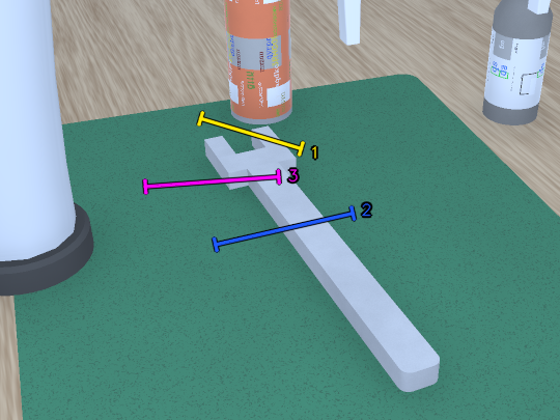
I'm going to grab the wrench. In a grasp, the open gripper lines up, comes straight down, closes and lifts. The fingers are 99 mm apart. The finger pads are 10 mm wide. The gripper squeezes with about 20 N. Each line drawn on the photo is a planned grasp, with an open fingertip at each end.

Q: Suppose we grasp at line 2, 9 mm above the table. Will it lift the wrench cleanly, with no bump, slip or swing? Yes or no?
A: Yes
